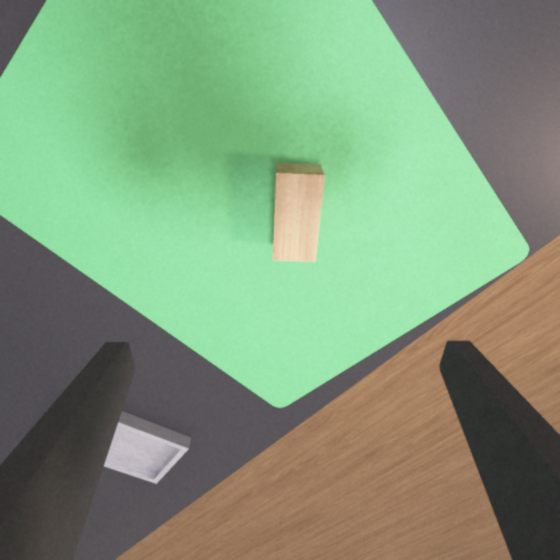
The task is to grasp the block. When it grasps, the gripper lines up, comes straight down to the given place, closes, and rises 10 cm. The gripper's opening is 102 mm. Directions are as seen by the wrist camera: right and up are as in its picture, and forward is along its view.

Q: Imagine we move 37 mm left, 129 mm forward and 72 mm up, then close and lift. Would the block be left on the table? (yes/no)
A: yes

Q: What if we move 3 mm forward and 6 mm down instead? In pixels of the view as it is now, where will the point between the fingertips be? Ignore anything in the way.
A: (287, 369)

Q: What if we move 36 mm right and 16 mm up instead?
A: (397, 304)

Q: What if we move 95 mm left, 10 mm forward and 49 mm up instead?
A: (18, 209)

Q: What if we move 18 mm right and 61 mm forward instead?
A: (322, 329)

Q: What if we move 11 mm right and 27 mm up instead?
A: (322, 272)

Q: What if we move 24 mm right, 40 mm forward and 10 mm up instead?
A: (340, 313)

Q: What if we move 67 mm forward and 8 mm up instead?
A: (285, 312)
